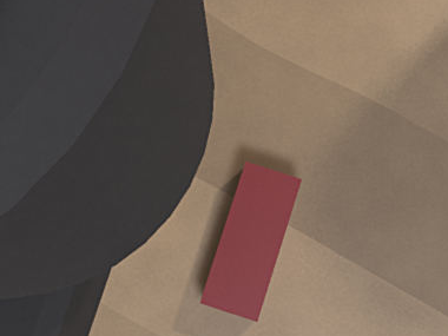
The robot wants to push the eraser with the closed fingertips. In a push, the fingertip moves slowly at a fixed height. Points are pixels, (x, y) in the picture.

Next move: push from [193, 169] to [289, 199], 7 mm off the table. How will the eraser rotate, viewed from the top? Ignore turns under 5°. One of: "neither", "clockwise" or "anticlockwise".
clockwise
